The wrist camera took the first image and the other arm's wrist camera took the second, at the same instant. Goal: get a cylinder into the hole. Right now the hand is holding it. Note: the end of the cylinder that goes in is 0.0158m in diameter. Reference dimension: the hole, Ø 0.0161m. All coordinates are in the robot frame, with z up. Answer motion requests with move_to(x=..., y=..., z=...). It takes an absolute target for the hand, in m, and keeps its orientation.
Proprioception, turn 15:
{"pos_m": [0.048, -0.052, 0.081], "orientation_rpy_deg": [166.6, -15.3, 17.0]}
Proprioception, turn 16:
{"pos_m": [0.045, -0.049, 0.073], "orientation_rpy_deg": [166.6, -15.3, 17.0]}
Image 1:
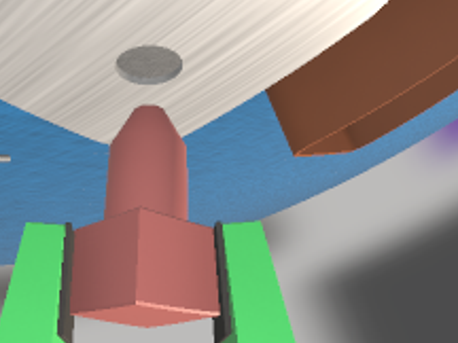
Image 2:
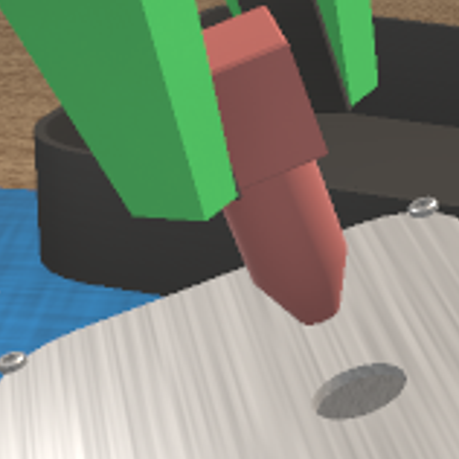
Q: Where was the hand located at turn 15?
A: [0.048, -0.052, 0.081]
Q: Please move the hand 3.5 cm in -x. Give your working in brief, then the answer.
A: Now at [0.045, -0.049, 0.073]
Move by [-0.035, 0.000, 0.000]
x: 0.045 - 0.035 = 0.010
y: -0.049 + 0.000 = -0.049
z: 0.073 + 0.000 = 0.073
=> move_to(x=0.010, y=-0.049, z=0.073)
